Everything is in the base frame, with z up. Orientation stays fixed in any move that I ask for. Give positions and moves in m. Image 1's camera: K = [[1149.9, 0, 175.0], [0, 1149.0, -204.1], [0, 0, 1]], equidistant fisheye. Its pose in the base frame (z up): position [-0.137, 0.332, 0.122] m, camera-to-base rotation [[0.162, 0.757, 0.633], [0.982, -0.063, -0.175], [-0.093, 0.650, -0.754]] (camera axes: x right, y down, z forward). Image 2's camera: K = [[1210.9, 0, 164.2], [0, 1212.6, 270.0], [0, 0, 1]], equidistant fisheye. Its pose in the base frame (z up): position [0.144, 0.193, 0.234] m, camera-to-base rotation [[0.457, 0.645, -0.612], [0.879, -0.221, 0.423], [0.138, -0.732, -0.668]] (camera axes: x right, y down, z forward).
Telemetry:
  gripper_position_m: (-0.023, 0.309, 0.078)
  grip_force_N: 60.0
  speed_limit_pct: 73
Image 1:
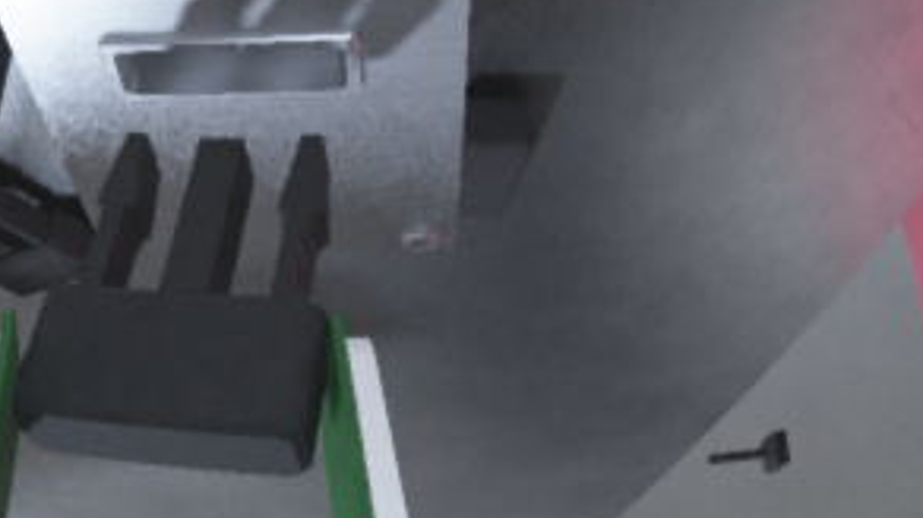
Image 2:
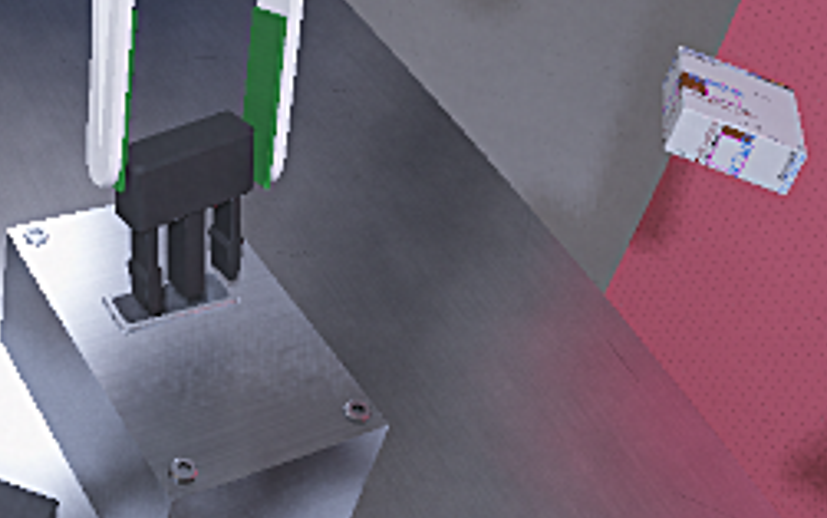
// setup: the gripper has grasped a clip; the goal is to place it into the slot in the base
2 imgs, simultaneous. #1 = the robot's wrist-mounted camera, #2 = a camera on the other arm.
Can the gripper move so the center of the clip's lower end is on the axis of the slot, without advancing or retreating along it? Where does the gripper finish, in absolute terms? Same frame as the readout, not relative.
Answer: (-0.029, 0.309, 0.078)
